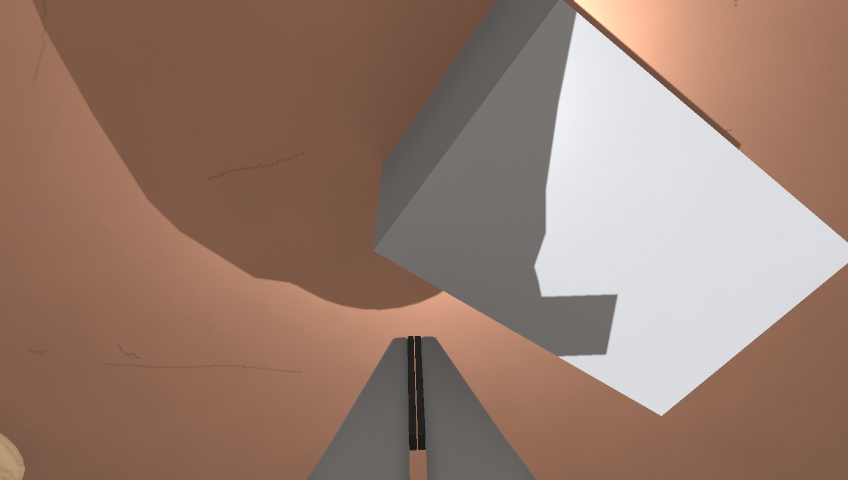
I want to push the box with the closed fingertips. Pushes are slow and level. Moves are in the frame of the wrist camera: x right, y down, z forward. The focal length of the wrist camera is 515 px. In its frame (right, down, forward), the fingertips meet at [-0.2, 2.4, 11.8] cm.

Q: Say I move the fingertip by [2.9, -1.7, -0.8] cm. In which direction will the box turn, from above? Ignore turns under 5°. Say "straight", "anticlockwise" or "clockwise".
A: straight

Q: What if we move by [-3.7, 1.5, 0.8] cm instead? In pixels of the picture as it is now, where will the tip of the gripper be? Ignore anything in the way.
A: [263, 395]
